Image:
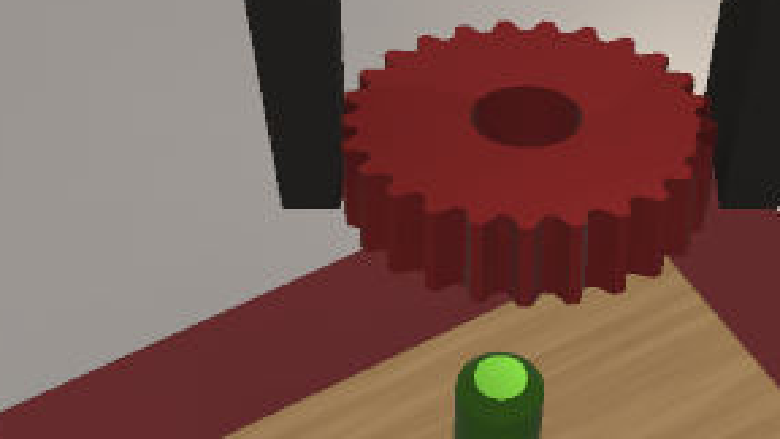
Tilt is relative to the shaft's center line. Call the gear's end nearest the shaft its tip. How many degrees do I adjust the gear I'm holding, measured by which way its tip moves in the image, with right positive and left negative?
-1.9°
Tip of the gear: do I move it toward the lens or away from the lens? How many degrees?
Away from the lens, 13.6°
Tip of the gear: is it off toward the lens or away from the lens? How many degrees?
Toward the lens, 13.6°
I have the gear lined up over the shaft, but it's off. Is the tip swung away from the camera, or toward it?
Toward the camera.
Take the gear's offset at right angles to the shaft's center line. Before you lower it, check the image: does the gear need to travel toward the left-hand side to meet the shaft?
Yes
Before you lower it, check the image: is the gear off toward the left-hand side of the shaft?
No
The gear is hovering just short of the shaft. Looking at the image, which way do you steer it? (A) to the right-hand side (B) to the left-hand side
B
